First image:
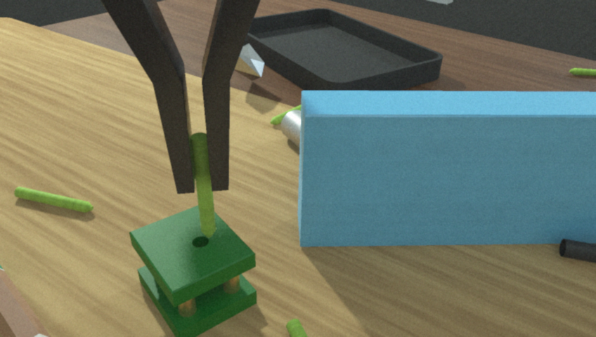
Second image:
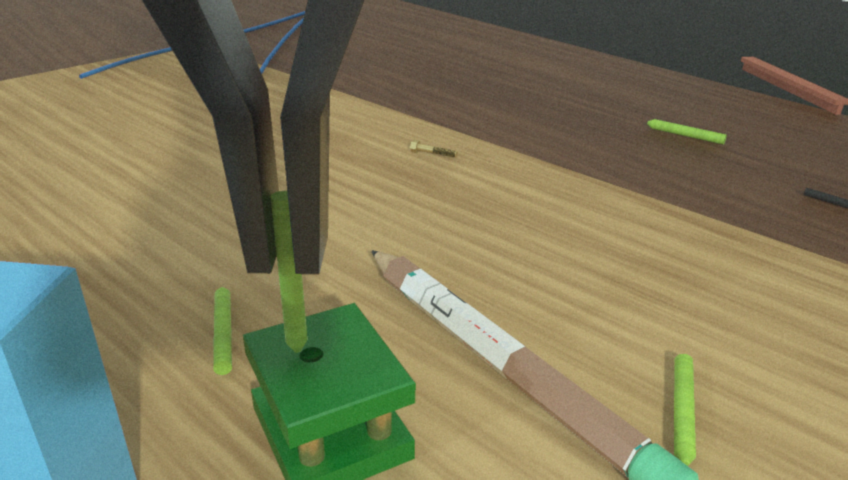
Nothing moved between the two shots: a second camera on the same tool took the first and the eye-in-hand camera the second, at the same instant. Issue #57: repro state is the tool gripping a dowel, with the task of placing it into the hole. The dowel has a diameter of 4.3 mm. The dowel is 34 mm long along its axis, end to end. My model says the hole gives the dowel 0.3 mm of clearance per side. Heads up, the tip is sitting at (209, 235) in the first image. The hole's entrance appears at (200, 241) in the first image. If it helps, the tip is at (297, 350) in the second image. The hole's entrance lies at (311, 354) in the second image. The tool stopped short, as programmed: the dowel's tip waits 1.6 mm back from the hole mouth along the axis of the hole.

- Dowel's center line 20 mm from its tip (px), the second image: (289, 264)
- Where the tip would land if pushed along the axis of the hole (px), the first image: (209, 239)
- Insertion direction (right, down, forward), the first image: [-0.02, 0.84, 0.55]

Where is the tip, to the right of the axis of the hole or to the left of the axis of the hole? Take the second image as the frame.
Left

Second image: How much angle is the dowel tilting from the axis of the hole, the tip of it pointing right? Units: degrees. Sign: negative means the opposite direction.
0
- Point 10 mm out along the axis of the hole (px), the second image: (308, 314)

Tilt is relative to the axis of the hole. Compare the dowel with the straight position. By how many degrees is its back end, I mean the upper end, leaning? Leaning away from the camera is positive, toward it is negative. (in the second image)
+2°

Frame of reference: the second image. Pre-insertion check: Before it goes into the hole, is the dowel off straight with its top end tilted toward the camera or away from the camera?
Its top end is tilted 2° away from the camera.
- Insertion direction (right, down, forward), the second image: [-0.02, 0.86, 0.50]
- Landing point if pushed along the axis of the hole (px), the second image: (298, 356)
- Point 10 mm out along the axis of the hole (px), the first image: (197, 215)
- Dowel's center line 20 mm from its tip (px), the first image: (203, 181)
